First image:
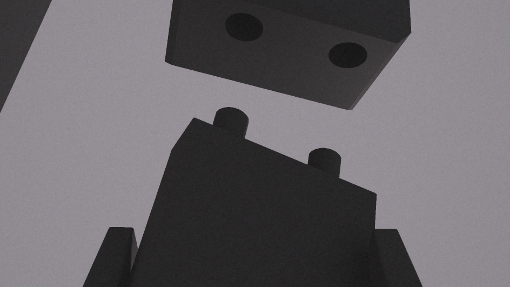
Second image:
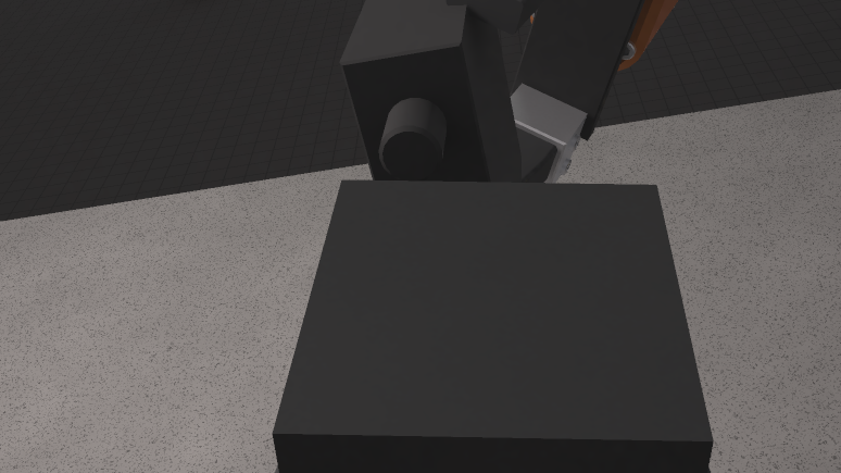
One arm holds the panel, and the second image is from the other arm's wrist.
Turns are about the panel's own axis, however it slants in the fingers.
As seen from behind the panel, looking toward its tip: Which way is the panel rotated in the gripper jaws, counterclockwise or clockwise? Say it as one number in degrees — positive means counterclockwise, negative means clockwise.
-24.8
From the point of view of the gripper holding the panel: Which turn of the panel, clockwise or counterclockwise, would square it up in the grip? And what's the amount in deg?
Counterclockwise, 24.8 degrees
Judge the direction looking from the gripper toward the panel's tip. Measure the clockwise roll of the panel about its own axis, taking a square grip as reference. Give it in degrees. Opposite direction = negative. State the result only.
24.8
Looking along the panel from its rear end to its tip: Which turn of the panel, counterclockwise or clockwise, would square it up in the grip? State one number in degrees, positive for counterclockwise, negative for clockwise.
24.8
